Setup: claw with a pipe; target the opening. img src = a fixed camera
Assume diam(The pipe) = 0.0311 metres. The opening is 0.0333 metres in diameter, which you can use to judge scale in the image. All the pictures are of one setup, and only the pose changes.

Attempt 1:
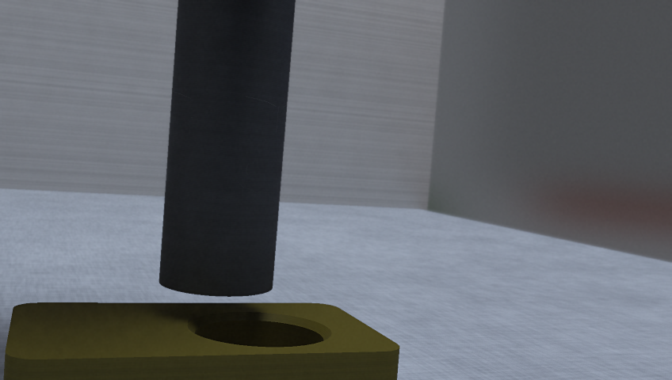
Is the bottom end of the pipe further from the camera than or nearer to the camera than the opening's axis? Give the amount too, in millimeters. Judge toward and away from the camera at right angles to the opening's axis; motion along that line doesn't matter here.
15.5 mm further
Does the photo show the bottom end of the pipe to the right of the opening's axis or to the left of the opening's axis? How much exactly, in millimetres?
12.5 mm left

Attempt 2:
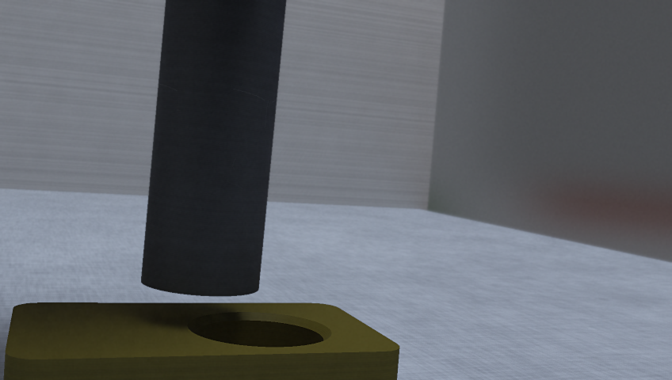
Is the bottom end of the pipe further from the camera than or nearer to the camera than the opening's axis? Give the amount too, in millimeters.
8.7 mm further
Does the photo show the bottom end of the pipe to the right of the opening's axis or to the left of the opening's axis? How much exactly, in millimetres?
16.3 mm left

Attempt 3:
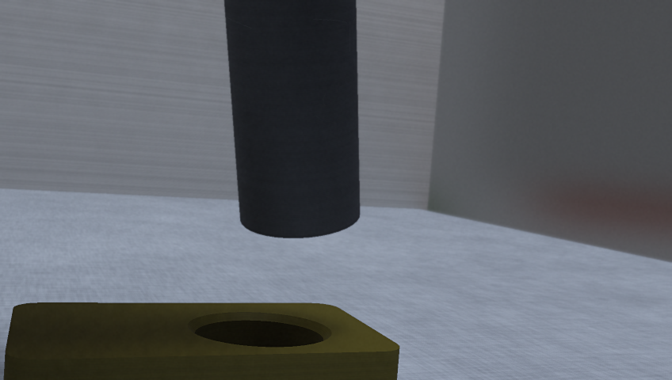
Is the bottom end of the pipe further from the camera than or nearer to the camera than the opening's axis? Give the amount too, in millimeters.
1.5 mm further
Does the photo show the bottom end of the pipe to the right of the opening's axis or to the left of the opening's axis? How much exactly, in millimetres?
8.2 mm right

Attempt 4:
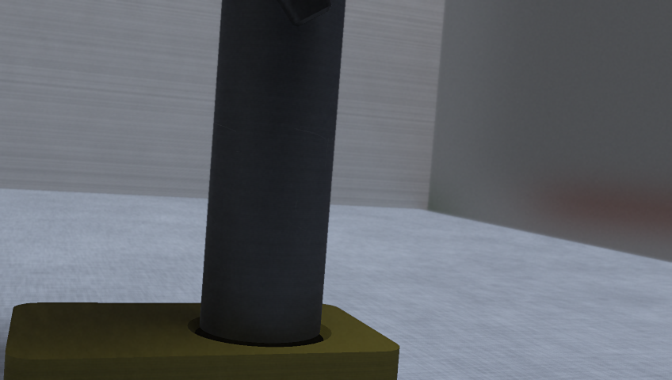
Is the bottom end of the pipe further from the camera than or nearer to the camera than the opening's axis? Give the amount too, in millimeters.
0.0 mm
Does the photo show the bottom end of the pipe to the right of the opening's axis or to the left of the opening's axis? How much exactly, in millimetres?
0.0 mm
